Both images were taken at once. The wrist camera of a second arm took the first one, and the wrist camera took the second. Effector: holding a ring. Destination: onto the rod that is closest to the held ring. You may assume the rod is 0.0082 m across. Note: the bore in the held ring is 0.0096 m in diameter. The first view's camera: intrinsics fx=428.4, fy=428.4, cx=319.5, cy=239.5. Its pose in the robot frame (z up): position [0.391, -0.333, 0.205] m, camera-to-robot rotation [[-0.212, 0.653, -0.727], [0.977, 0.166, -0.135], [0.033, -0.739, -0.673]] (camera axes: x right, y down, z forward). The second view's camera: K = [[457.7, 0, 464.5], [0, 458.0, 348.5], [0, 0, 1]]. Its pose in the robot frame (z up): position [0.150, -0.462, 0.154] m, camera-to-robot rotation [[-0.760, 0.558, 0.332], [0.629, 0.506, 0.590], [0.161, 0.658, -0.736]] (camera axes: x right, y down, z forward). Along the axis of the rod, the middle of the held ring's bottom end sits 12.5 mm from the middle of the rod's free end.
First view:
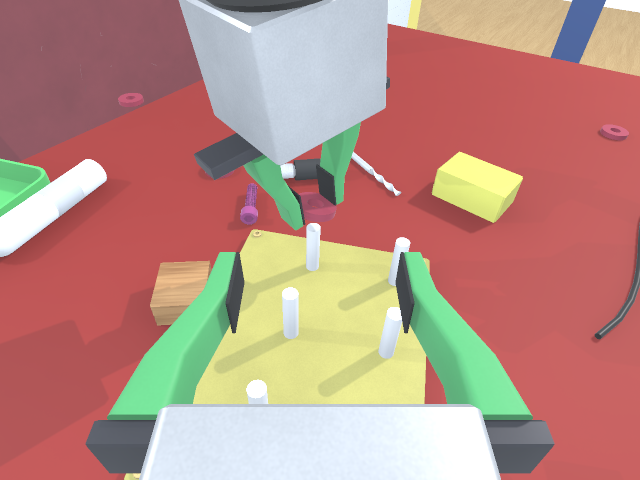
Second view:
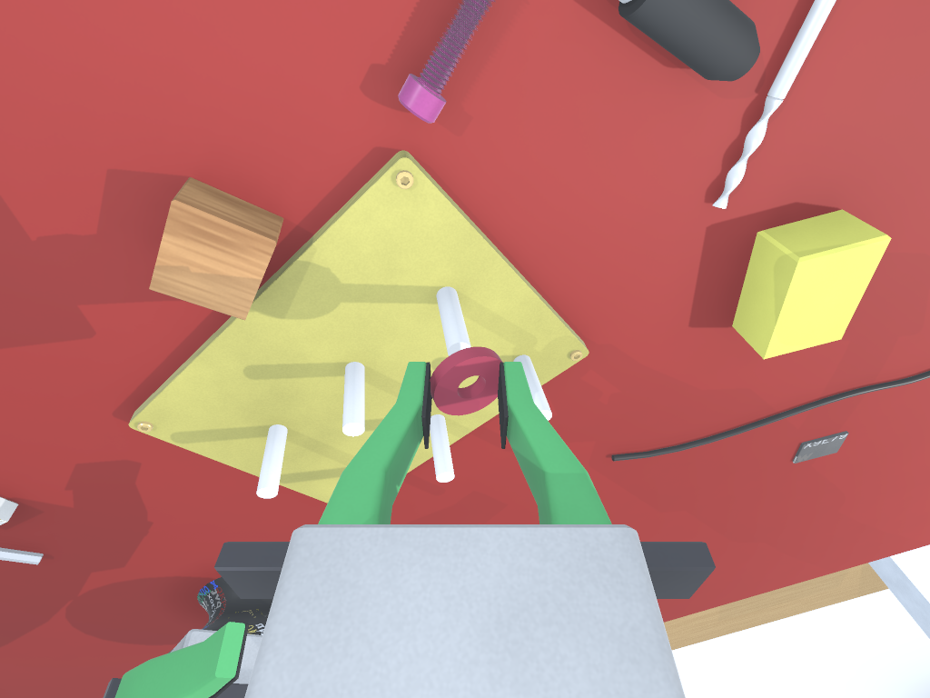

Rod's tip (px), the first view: (313, 227)
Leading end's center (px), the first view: (313, 210)
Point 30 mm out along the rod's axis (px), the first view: (314, 185)
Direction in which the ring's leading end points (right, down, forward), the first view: [-0.20, 0.81, 0.55]
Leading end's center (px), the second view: (465, 376)
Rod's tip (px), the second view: (459, 351)
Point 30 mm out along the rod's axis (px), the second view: (475, 420)
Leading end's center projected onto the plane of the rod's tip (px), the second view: (459, 350)
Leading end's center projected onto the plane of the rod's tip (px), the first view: (313, 226)

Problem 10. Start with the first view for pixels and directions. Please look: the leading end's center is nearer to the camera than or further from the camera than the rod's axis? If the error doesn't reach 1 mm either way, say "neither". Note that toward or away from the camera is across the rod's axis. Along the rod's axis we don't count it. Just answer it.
neither

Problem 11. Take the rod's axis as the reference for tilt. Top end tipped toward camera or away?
away

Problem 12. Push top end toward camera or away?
toward

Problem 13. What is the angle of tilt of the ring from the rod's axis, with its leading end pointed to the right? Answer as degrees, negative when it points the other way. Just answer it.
-10

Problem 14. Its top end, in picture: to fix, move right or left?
left

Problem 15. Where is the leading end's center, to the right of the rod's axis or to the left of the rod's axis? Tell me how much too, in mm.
0.2 mm left
